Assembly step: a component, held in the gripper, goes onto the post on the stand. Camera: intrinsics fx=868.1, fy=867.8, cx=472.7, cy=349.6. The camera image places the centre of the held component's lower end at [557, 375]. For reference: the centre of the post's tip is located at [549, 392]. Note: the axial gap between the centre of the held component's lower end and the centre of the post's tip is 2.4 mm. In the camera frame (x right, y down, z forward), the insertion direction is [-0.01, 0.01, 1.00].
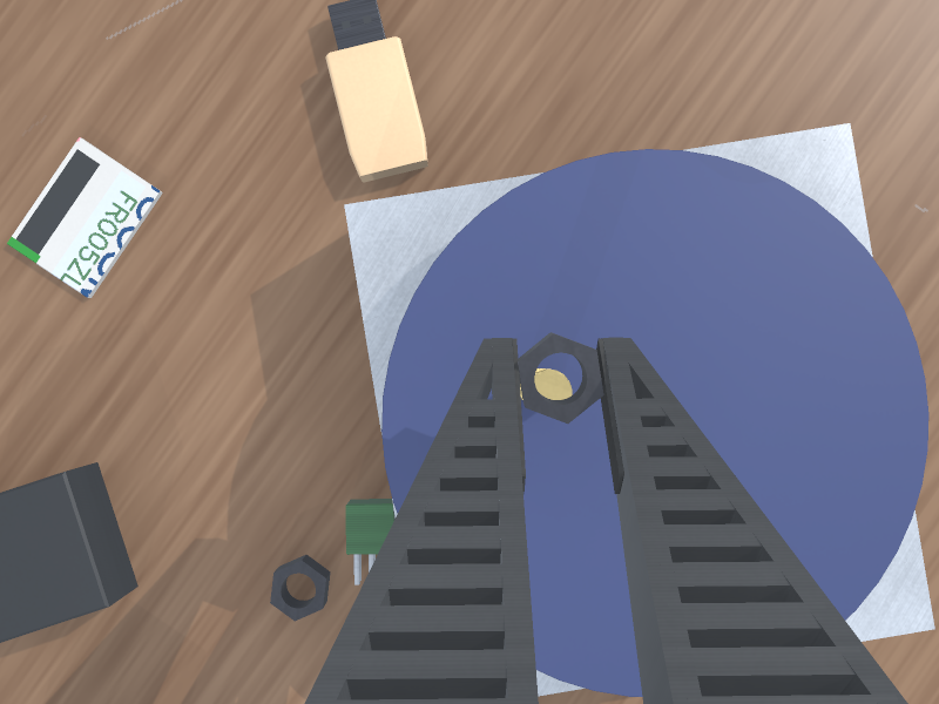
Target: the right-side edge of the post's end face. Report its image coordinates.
[572, 392]
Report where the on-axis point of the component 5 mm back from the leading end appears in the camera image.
[559, 377]
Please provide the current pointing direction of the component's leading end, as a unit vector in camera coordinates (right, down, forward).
[0.01, -0.06, 1.00]
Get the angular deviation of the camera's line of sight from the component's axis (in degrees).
7°
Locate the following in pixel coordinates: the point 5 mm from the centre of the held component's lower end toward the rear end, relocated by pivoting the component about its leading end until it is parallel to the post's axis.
[560, 375]
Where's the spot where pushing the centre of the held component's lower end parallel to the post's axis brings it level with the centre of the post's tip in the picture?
[555, 375]
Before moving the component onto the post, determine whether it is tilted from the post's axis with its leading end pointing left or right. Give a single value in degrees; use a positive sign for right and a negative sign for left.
1
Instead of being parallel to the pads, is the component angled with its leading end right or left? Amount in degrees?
Right, 2°
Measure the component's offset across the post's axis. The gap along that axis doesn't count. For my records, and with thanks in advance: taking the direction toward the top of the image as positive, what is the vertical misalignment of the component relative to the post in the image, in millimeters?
+3 mm
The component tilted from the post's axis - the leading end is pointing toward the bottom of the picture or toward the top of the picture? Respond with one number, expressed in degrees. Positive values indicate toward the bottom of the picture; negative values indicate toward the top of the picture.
-4
